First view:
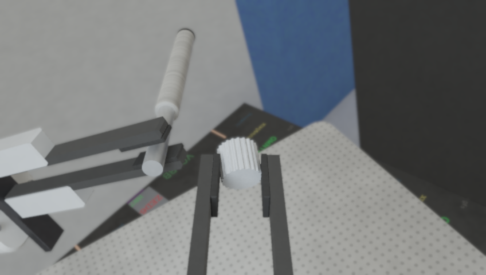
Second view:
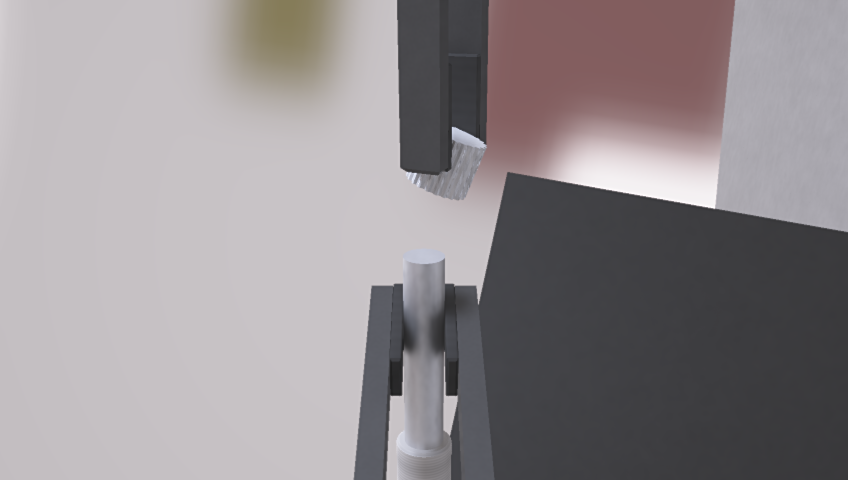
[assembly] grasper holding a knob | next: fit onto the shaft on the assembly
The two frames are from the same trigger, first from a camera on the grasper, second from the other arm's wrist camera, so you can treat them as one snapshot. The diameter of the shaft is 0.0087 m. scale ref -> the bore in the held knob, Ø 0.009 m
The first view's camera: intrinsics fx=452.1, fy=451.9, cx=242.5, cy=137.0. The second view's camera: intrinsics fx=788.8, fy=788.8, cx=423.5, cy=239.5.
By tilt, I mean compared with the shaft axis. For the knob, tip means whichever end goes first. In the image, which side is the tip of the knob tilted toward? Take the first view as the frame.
Left

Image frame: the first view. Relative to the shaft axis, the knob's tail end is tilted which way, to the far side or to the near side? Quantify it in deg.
Far side, 18°

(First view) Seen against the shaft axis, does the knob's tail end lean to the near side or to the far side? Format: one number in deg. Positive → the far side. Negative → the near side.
+18

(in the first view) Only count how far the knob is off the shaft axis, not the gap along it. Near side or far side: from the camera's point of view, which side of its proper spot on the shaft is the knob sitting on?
Near side

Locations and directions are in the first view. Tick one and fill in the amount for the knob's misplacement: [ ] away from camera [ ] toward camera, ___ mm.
Toward camera, 18.9 mm

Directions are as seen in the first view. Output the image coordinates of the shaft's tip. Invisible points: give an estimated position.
(152, 168)

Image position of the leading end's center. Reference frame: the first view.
(237, 149)

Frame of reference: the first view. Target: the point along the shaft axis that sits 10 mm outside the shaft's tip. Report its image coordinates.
(148, 184)

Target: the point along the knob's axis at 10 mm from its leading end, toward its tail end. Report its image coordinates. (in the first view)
(240, 170)

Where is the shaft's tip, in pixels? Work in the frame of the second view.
(423, 256)

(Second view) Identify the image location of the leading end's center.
(435, 185)

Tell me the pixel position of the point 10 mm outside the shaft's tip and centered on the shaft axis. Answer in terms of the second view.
(423, 209)

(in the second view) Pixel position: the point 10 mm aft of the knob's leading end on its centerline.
(450, 149)

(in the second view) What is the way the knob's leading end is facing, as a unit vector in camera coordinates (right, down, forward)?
[-0.36, 0.87, 0.33]

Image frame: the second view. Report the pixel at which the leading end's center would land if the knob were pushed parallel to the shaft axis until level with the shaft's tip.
(435, 201)

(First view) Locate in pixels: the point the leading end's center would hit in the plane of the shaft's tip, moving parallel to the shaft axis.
(237, 143)

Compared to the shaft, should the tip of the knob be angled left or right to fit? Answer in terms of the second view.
Right.
